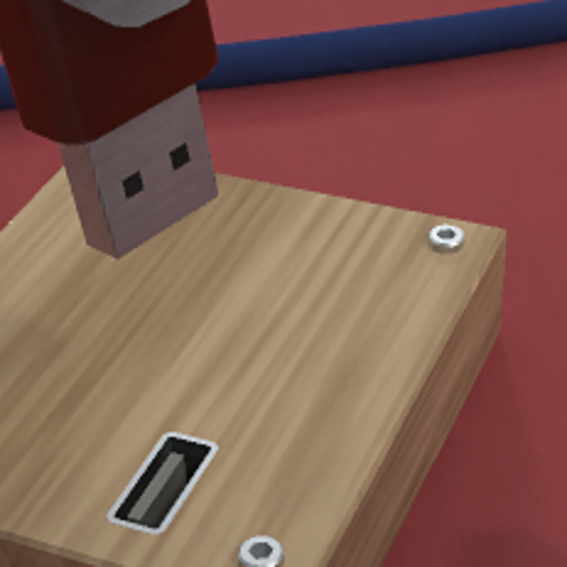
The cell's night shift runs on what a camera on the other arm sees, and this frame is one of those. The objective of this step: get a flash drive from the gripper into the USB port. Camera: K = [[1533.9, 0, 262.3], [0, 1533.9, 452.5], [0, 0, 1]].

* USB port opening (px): [163, 481]
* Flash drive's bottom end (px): [154, 221]
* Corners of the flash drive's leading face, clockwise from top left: [85, 246], [188, 183], [221, 196], [117, 261]
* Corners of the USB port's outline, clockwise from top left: [169, 435], [213, 447], [157, 530], [112, 517]
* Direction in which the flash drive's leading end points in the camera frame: [0.17, 0.76, 0.63]
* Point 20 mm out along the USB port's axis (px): [143, 312]
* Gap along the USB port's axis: 0.025 m
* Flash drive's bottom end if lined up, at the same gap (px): [137, 265]
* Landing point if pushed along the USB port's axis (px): [177, 435]
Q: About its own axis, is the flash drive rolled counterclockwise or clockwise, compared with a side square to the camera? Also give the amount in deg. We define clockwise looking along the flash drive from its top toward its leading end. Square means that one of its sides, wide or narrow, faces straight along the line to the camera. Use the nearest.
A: Counterclockwise, 33 deg
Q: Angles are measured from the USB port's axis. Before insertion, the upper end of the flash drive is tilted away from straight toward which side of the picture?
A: Left
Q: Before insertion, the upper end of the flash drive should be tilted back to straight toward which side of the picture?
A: Right
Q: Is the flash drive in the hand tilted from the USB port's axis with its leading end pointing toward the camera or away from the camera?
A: Toward
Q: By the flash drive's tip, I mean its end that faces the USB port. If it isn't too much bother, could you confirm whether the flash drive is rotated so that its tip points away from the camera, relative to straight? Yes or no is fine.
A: No
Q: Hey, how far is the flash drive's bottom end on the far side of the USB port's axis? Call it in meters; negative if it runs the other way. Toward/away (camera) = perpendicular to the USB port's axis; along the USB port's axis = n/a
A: +0.006
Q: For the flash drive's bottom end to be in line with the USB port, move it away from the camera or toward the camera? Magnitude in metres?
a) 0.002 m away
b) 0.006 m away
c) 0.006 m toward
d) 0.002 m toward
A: c
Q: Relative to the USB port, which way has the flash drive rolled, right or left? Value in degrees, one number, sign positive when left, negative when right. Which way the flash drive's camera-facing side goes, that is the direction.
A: +23
